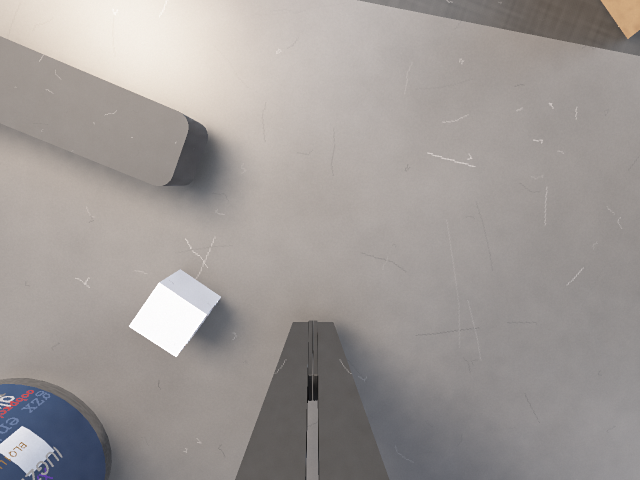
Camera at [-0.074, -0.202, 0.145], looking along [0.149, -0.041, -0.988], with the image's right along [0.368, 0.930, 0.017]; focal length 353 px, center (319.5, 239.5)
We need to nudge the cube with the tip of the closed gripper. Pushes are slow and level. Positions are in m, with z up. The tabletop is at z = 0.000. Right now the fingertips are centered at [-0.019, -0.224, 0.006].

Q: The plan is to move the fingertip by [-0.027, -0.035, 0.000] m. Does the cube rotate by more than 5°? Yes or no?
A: Yes
